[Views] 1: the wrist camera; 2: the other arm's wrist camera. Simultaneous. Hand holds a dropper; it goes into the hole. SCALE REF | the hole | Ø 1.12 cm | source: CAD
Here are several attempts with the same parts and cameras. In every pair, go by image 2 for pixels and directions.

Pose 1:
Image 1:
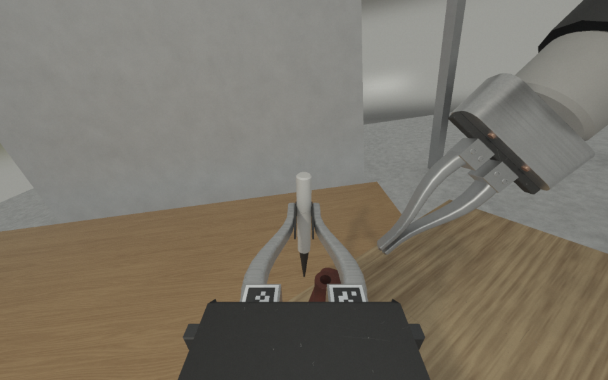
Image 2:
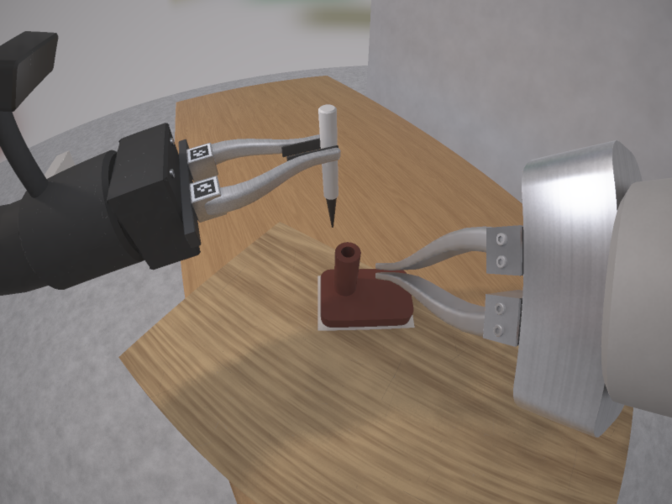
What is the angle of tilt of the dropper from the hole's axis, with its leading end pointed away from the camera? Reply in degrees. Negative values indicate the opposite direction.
+0.9
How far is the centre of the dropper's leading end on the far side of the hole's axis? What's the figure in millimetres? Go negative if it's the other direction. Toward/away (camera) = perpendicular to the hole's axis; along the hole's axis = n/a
+16.7
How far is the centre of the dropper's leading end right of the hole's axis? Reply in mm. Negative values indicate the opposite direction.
-13.6
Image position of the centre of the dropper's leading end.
x=332, y=226
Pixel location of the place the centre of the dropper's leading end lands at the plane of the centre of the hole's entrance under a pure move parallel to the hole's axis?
x=332, y=235

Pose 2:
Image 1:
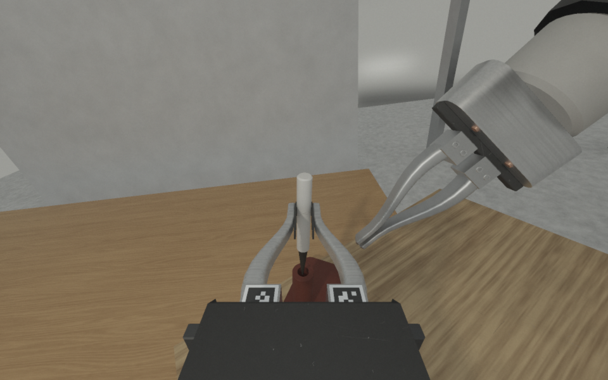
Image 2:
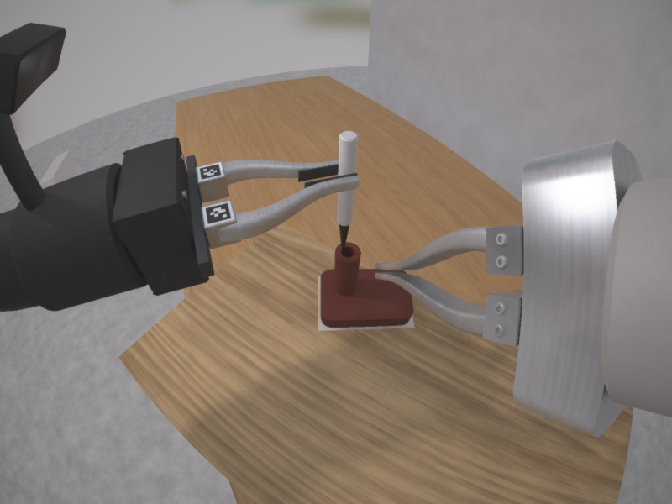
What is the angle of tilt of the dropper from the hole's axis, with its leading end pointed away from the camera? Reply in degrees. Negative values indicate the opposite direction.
+0.1
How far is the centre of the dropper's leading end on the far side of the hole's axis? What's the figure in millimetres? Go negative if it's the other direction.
-1.4
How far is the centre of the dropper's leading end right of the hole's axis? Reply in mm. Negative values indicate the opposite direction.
-4.2
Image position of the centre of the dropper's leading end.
x=342, y=251
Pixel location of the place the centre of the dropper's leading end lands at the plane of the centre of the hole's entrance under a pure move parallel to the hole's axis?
x=342, y=252

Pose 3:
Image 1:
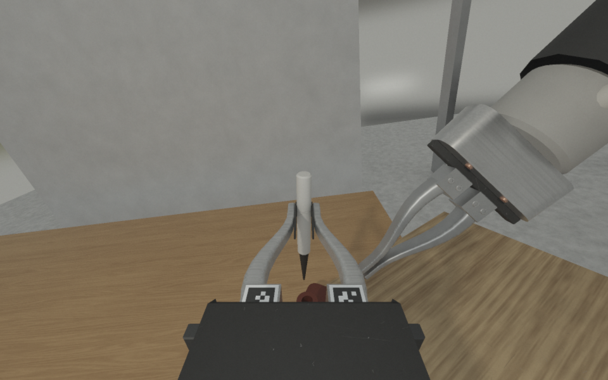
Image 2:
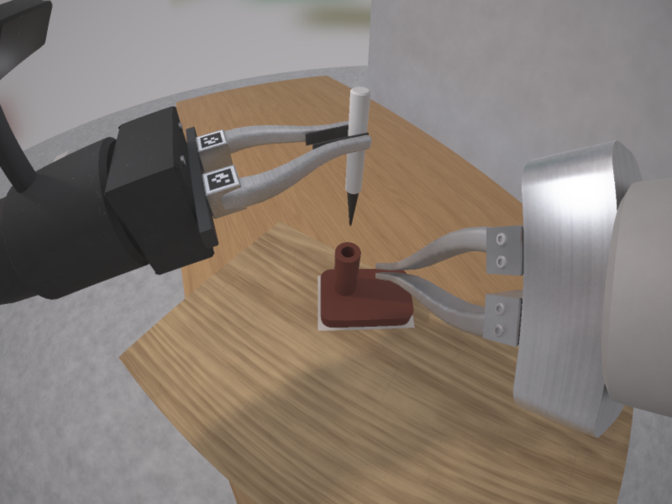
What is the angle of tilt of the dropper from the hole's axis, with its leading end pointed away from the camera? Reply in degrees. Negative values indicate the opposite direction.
0.0
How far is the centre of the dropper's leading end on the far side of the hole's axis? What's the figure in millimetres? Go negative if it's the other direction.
+3.8
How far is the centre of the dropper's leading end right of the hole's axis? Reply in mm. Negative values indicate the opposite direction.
+0.2
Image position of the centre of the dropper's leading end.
x=350, y=224
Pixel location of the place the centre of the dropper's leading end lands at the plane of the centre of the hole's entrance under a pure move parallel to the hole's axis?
x=348, y=248
